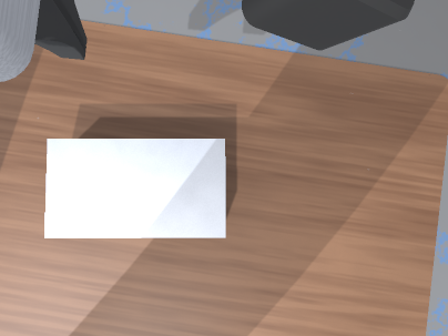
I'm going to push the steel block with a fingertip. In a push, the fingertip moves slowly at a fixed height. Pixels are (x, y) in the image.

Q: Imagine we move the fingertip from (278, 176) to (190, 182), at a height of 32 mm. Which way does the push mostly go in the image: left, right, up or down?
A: left

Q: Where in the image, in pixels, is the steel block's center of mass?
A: (141, 187)

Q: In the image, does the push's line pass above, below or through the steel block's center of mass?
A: Through it

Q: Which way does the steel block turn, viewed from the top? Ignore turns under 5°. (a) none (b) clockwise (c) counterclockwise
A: a
